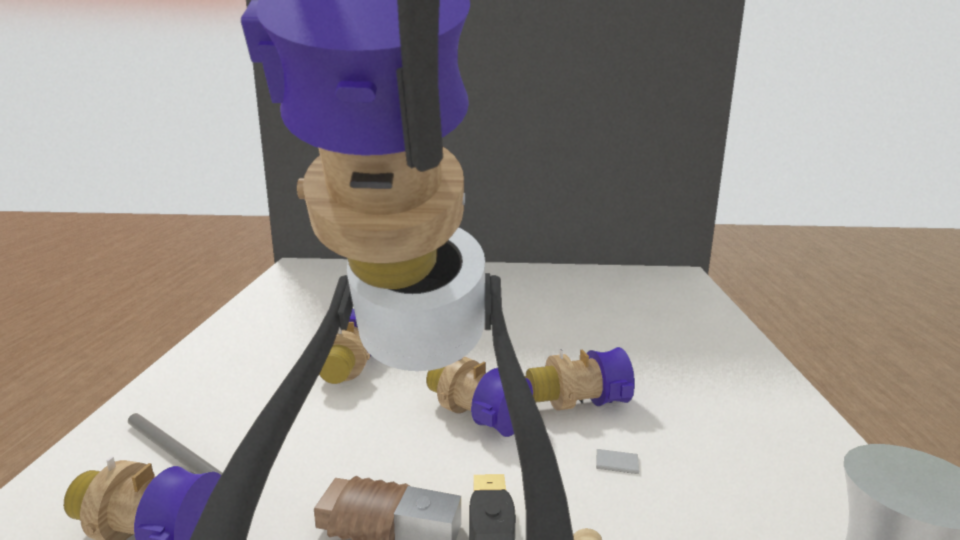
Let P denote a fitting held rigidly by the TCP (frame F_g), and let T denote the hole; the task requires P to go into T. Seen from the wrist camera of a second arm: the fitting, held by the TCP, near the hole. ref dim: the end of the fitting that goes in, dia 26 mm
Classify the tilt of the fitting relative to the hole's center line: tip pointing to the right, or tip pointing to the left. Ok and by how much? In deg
1° left
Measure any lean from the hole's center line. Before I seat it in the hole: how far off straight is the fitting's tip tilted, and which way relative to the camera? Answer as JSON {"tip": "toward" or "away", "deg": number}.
{"tip": "away", "deg": 4}
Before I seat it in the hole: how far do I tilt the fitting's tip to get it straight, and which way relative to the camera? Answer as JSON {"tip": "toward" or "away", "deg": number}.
{"tip": "toward", "deg": 4}
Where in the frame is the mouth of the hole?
[416, 261]
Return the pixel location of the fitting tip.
[393, 258]
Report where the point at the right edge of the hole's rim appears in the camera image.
[459, 256]
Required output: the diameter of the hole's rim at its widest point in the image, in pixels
89
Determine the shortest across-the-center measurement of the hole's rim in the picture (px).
58
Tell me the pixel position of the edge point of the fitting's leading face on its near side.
[395, 288]
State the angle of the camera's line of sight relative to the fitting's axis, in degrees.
45
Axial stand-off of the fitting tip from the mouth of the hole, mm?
2.5 mm
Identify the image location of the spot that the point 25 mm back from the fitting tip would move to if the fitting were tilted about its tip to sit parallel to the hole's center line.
[384, 187]
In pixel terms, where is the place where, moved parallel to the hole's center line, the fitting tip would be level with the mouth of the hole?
[393, 264]
